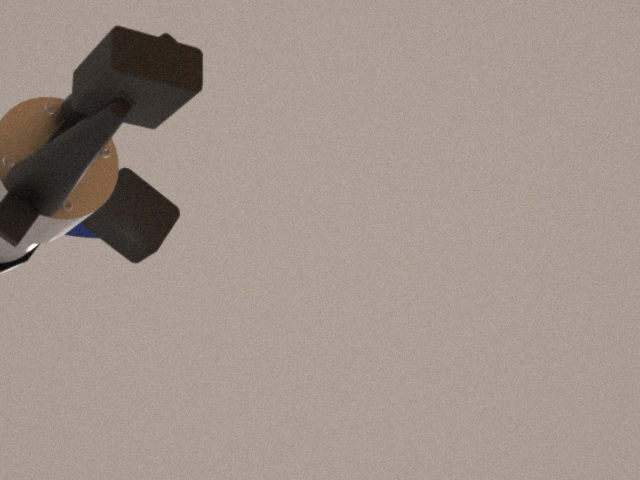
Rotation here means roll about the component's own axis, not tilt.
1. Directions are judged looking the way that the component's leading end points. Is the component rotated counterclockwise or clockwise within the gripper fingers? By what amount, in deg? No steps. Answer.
30 degrees clockwise
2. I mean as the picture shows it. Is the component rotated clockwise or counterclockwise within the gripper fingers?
counterclockwise
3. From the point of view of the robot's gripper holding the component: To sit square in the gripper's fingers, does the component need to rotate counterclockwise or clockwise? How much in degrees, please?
30 degrees counterclockwise
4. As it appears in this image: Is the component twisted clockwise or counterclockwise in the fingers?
counterclockwise
